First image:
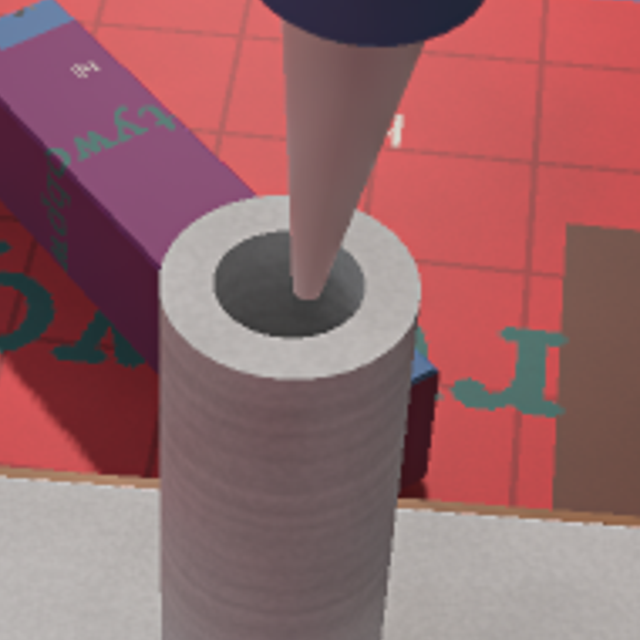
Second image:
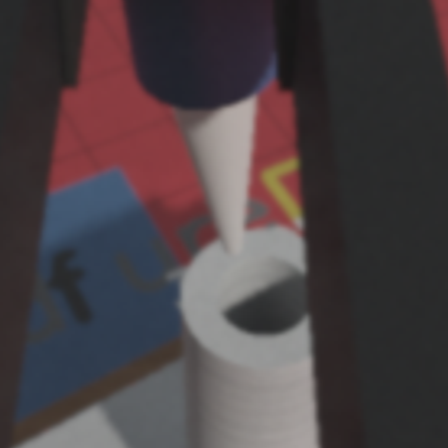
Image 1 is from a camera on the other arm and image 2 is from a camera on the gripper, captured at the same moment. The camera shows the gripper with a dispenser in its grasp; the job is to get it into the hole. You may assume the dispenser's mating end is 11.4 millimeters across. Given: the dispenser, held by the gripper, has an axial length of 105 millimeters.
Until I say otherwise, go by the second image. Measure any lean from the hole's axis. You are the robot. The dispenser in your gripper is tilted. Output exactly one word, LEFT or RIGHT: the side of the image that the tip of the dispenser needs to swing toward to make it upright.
LEFT
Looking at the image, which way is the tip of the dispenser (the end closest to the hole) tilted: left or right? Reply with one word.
right
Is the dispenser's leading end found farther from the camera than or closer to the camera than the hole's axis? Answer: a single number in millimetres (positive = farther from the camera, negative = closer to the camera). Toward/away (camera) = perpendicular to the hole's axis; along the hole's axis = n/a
+4
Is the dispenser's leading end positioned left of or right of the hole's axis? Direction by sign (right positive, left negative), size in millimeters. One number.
-4
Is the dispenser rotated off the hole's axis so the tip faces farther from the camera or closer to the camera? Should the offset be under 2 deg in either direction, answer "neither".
neither
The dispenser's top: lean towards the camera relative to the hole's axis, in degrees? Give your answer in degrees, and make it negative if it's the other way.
0
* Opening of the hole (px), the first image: (289, 283)
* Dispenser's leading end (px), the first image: (307, 289)
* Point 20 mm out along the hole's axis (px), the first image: (299, 98)
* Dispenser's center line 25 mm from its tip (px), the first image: (348, 54)
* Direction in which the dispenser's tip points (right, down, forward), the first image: [0.00, 0.66, 0.75]
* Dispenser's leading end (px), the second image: (232, 248)
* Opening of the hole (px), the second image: (264, 294)
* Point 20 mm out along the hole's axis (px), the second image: (267, 189)
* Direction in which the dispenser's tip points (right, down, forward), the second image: [0.08, 0.80, 0.59]
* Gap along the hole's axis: 5 mm
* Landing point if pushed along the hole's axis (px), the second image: (232, 271)
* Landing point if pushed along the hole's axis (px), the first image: (304, 330)
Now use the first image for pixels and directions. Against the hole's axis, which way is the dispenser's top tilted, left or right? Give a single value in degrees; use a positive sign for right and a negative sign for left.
+4
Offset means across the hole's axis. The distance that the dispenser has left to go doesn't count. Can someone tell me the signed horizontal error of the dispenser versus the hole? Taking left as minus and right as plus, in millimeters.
+1 mm
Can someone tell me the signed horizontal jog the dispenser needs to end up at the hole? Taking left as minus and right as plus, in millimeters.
-1 mm
